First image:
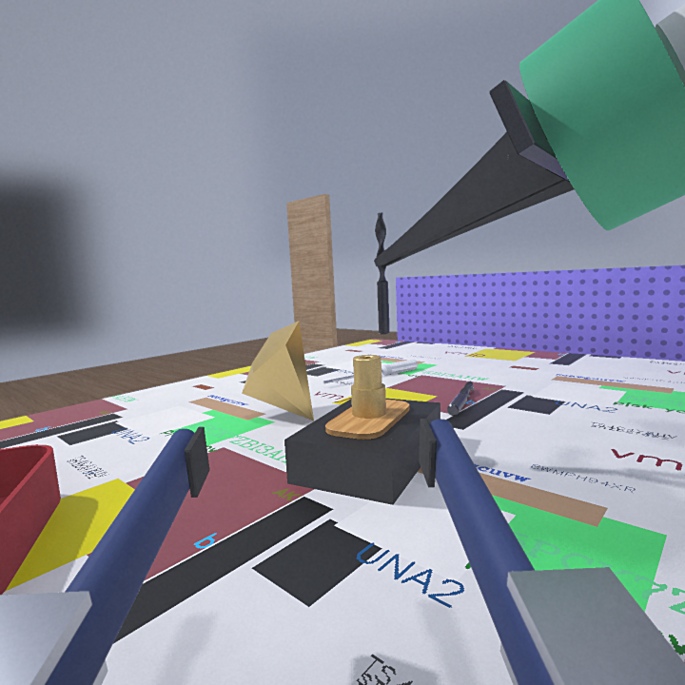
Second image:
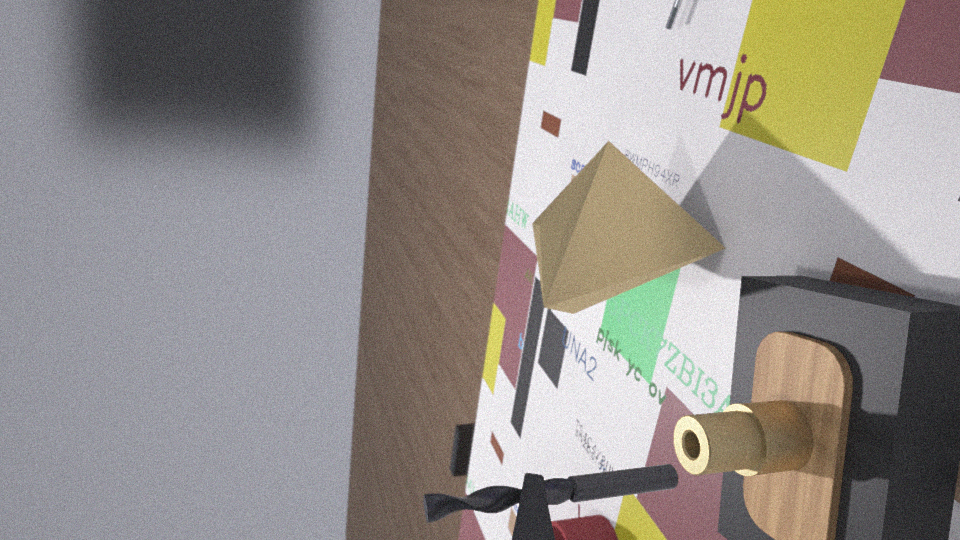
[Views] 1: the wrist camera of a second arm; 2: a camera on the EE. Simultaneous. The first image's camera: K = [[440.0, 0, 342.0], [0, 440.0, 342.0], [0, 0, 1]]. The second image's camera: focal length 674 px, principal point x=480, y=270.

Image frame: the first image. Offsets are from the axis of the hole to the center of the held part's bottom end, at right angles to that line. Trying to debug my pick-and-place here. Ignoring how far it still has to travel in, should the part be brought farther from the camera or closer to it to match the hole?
Farther

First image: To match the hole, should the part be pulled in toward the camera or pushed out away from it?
Pushed out

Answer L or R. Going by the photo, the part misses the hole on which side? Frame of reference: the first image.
R

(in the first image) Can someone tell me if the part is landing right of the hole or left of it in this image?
It's landing right of it.

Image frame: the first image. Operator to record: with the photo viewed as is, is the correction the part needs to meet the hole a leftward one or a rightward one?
Leftward
